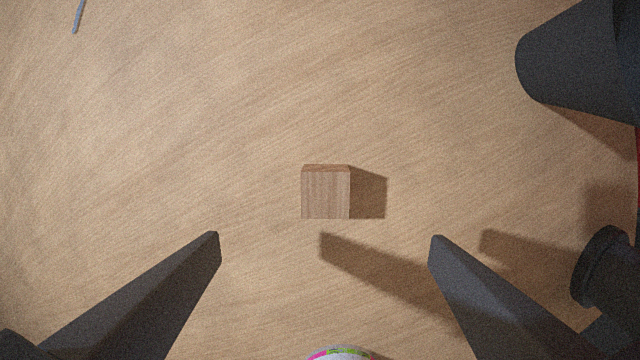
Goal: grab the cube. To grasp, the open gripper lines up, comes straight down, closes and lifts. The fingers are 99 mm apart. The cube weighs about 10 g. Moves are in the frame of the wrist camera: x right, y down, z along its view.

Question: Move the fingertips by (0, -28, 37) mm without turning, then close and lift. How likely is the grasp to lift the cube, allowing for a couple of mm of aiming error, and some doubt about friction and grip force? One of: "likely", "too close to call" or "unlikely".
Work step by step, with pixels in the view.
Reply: Open fingertips: (239, 185) and (406, 188)
Their height above the table: 11 mm
Way in: clear.
The fingers overlap it by 15 mm from their tips.
Width at the pads: 25 mm
Once gripped, the pads press on it head-on.
Weight: about 10 g
Center of mass: (325, 189), 1 mm horizontally from the middle of where it's gripped
The pads can hold that.
Answer: likely

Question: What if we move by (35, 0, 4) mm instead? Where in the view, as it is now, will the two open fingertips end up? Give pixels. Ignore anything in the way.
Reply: (294, 247) and (485, 243)

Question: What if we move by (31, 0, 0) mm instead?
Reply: (285, 249) and (483, 245)

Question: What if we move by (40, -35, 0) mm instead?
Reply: (302, 173) and (499, 176)

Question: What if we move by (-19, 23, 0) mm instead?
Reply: (188, 288) and (387, 298)

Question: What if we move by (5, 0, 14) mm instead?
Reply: (238, 241) and (428, 243)

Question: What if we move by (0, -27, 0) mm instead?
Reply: (218, 191) and (431, 194)

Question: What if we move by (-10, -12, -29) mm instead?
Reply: (171, 232) and (435, 239)
